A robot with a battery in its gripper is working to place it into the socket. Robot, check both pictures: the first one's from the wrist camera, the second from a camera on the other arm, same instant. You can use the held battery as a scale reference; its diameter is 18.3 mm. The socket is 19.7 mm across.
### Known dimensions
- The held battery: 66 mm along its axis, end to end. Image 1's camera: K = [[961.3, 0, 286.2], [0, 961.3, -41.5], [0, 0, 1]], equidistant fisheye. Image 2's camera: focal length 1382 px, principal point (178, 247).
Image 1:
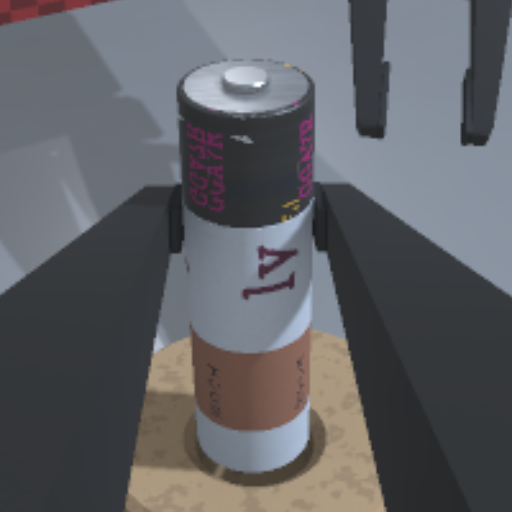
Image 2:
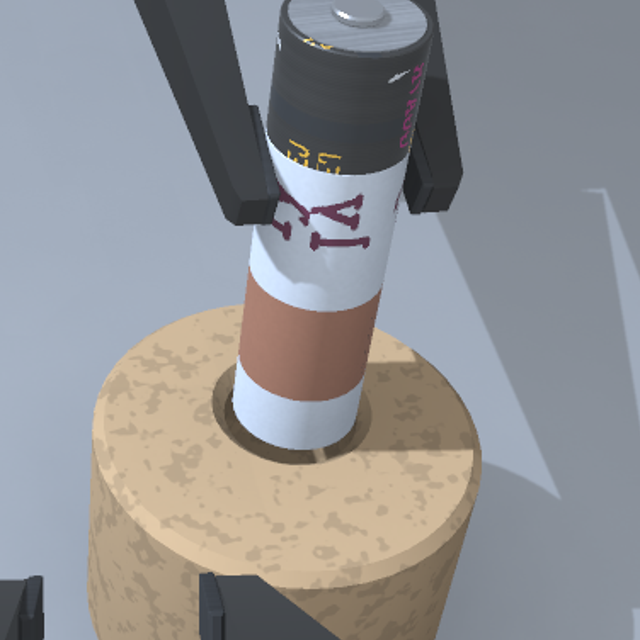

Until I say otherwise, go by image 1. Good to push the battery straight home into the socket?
Yes. It's lined up and straight, so guide it straight in.
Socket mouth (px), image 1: (254, 436)
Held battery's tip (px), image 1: (253, 434)
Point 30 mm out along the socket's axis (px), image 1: (252, 297)
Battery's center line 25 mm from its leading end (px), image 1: (250, 321)
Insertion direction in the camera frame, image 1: [0.00, 0.95, 0.30]
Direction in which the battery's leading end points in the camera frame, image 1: [0.00, 0.95, 0.30]
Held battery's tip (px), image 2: (294, 406)
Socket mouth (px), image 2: (291, 405)
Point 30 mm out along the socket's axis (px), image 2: (316, 247)
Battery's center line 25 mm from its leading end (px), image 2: (315, 275)
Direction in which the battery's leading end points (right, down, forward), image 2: [-0.06, 0.78, 0.62]
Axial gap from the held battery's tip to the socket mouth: 0.2 mm
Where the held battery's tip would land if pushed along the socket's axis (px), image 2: (294, 407)
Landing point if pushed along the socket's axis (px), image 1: (253, 434)
